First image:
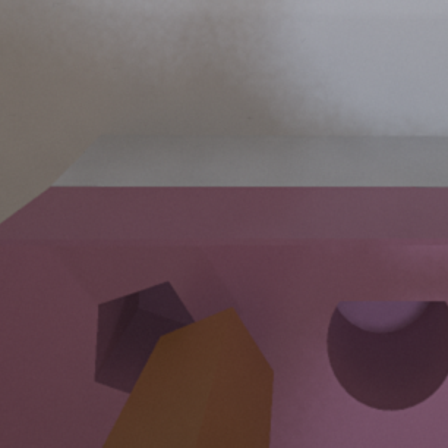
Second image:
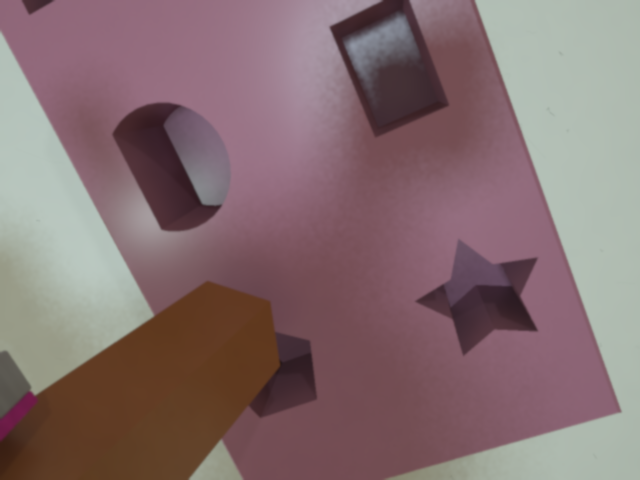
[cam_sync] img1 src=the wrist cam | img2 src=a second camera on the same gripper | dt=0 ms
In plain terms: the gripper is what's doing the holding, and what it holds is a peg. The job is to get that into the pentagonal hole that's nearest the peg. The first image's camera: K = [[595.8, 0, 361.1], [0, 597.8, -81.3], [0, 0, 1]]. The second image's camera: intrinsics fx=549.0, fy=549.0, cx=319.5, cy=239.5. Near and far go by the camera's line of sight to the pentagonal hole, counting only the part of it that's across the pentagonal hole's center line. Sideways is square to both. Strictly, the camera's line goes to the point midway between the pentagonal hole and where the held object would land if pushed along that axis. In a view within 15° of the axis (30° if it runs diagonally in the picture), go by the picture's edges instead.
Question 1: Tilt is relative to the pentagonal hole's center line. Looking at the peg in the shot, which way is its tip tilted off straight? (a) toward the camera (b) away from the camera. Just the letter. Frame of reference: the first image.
b
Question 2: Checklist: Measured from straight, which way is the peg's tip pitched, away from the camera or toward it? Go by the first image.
The tip is pitched 11° away from the camera.
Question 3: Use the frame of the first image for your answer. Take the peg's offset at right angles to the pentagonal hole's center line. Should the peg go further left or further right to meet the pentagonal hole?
left
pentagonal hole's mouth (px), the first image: [146, 342]
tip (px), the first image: [210, 376]
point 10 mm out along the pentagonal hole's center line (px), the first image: [131, 371]
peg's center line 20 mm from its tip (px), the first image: [195, 428]
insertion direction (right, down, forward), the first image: [-0.04, 0.10, 0.99]
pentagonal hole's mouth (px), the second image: [269, 371]
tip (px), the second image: [232, 332]
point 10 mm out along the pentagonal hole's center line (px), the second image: [260, 393]
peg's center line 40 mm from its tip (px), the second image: [116, 438]
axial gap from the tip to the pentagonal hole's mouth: 10.3 mm
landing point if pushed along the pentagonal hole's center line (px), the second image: [244, 314]
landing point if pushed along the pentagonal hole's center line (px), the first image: [220, 345]
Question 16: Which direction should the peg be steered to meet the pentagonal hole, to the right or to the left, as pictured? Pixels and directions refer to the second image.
It should be steered to the right.
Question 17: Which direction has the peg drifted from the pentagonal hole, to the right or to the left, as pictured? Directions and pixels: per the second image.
It has drifted to the left.
